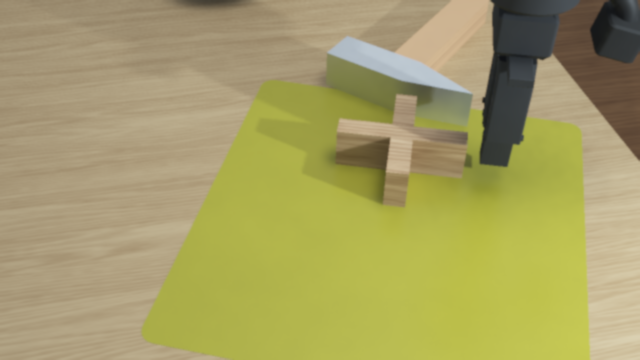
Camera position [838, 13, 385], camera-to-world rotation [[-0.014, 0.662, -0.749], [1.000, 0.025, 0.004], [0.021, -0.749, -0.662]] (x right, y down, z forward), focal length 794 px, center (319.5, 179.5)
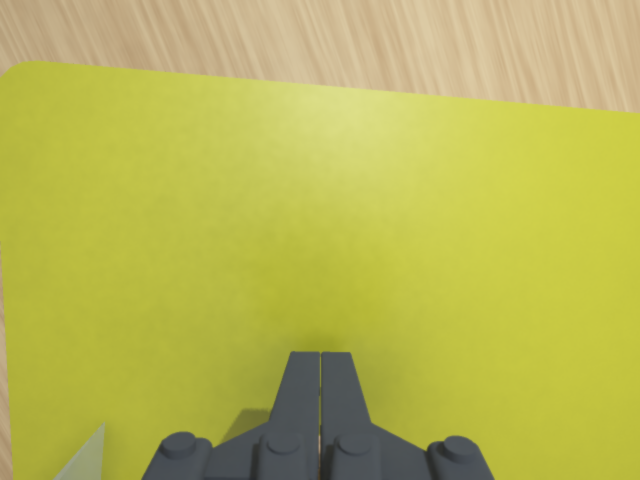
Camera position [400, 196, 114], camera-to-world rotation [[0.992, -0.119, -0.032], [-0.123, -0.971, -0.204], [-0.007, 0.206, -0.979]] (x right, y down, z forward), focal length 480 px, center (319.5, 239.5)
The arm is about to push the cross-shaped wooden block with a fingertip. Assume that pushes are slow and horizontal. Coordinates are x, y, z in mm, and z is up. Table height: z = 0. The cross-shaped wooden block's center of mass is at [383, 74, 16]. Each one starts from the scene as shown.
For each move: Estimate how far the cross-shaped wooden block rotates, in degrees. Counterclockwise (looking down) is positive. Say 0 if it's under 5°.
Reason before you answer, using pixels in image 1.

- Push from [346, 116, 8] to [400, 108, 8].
Center of mass: [400, 148]
Path: [450, 127] to [448, 172]
Looking along the push, its line passes 37 mm left of the center of mass.
Pushing on the left turns it clockwise.
Answer: -35

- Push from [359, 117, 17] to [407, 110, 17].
Center of mass: [400, 148]
Path: [455, 128] to [454, 169]
Looking along the push, its line passes 40 mm left of the center of mass.
Pushing on the left turns it clockwise.
Answer: -35

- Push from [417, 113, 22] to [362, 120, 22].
Center of mass: [400, 148]
Path: [460, 173] to [461, 126]
Looking along the push, its line passes 44 mm right of the center of mass.
Pushing on the right turns it counterclockwise.
Answer: 39
